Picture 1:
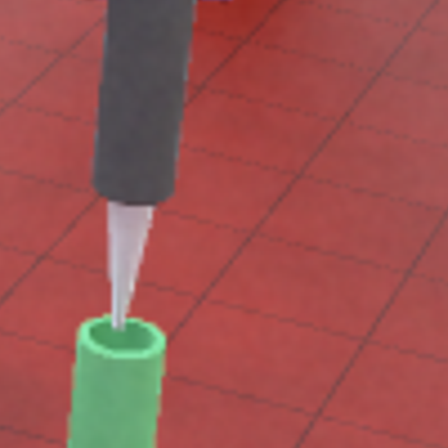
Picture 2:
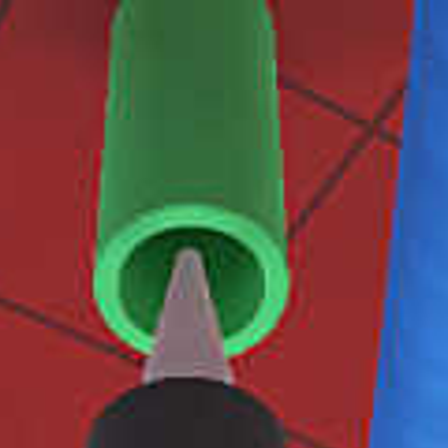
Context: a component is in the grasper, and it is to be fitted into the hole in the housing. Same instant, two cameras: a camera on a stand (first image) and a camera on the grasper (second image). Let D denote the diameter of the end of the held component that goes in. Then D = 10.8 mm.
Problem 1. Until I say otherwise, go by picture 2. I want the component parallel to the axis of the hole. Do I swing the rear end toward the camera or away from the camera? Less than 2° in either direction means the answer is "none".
none

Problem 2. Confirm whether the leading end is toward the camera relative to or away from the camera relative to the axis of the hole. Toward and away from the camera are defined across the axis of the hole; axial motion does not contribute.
toward

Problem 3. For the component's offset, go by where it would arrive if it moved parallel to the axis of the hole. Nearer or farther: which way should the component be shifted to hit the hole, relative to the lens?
Farther

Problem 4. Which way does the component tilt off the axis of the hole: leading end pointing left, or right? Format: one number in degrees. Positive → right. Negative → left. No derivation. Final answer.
0
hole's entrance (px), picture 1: (122, 336)
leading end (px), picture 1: (118, 327)
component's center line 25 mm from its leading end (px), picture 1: (129, 218)
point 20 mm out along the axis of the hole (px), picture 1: (131, 249)
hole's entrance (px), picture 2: (191, 287)
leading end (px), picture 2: (188, 257)
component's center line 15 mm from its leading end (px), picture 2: (187, 344)
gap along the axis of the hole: 0.01 cm
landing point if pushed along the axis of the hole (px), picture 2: (188, 256)
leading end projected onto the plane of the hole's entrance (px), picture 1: (118, 328)
